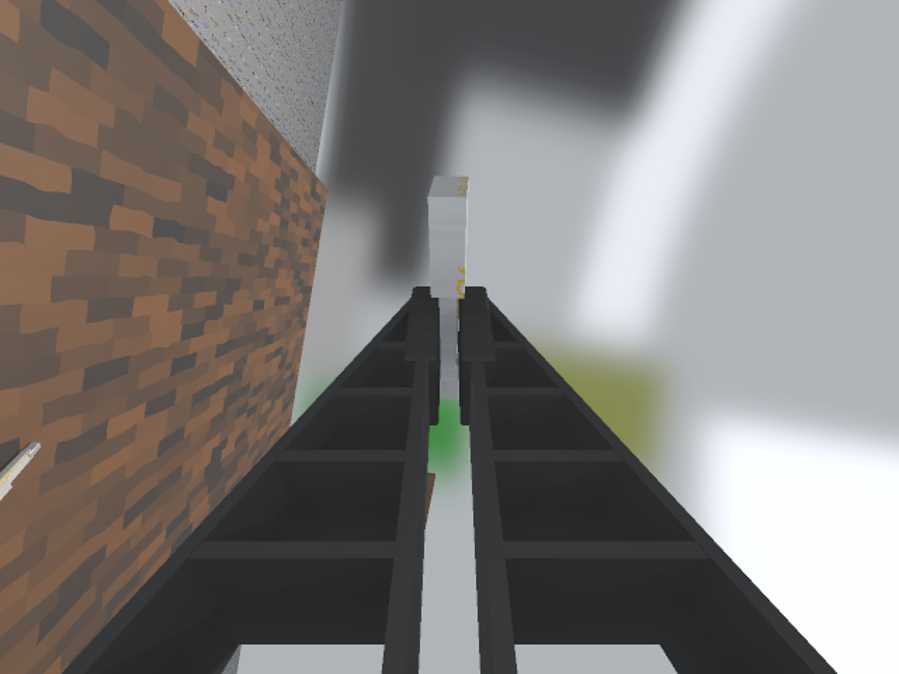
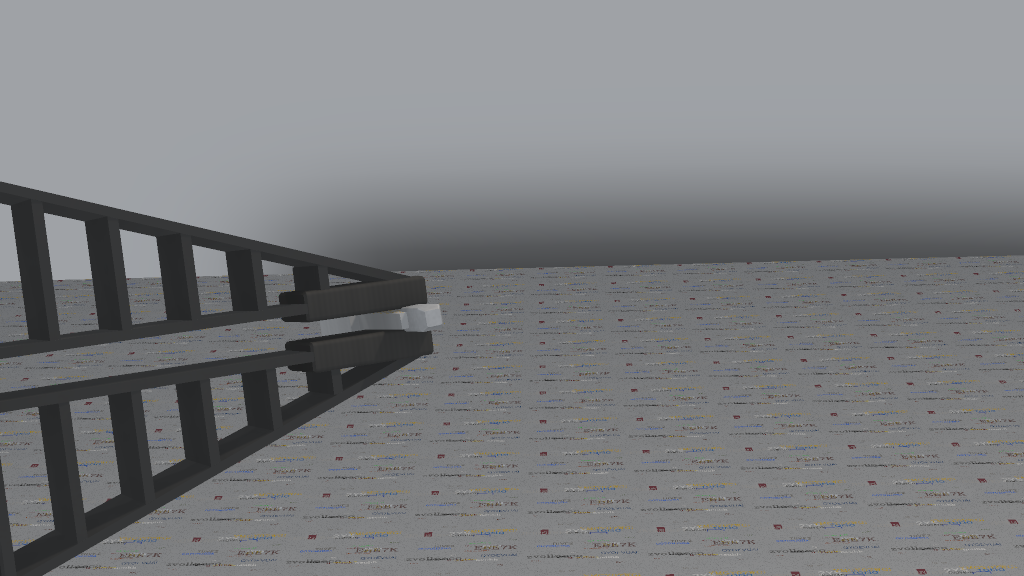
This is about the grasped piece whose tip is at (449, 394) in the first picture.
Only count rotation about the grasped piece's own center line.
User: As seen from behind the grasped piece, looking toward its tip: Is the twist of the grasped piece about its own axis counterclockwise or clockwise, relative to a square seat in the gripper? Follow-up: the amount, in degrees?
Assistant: clockwise, 3°

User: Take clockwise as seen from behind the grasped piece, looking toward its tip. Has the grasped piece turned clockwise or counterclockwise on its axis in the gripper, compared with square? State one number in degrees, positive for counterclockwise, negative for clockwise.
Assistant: -3
